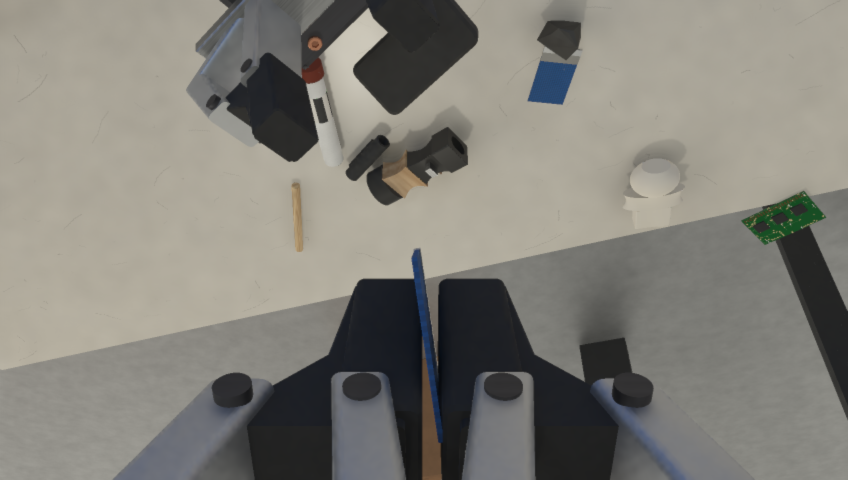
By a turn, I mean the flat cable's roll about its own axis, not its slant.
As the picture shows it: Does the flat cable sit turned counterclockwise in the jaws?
yes
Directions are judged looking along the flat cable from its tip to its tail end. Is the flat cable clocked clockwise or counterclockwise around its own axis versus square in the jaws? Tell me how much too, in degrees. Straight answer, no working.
8 degrees clockwise
